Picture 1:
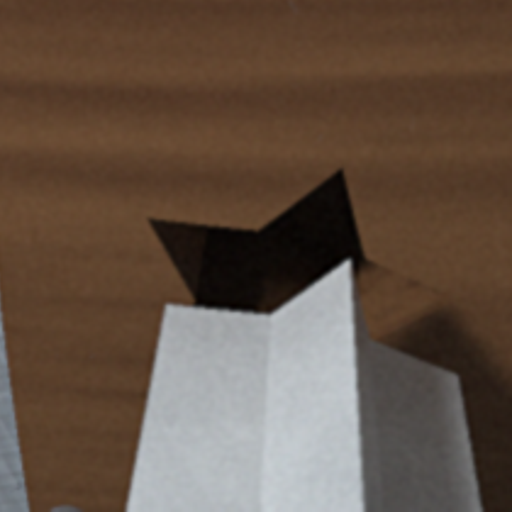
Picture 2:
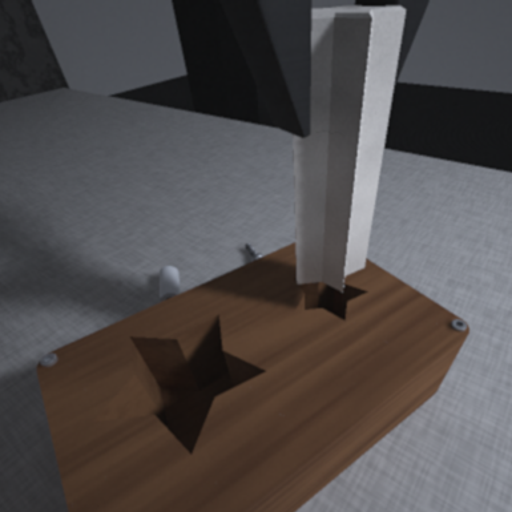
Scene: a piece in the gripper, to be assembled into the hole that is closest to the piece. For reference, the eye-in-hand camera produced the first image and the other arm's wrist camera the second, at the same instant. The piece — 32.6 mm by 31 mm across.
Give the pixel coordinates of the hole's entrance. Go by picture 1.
x=288, y=302
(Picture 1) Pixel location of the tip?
x=299, y=374
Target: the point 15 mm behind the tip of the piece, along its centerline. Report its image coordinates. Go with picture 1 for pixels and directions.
x=297, y=460
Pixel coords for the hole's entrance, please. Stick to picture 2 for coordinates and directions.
x=327, y=292
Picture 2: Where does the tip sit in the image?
x=326, y=270
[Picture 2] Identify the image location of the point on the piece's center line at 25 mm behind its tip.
x=329, y=220
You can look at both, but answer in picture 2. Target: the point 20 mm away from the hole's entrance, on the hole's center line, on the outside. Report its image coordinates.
x=329, y=259
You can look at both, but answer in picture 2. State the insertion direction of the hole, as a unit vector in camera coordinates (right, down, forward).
[0.04, 0.69, 0.72]
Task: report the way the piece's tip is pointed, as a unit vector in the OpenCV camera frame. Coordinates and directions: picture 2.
[0.04, 0.69, 0.72]
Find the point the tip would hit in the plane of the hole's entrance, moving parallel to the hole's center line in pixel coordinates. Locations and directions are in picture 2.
x=325, y=293
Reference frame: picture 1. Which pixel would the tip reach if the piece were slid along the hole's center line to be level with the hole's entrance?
x=300, y=303
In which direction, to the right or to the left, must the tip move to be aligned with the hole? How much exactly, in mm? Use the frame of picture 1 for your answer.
Left, 1.4 mm
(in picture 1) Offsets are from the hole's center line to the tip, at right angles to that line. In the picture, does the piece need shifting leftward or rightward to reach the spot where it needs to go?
It needs shifting leftward.
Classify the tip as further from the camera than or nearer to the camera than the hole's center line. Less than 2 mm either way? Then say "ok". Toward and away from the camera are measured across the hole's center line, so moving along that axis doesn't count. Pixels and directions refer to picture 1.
ok
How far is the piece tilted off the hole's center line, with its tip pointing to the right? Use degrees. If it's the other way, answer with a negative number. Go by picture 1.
0
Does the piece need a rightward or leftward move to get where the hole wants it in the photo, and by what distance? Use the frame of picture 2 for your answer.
Rightward, 1.1 mm
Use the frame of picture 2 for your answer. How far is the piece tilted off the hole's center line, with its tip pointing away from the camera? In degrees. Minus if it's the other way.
0
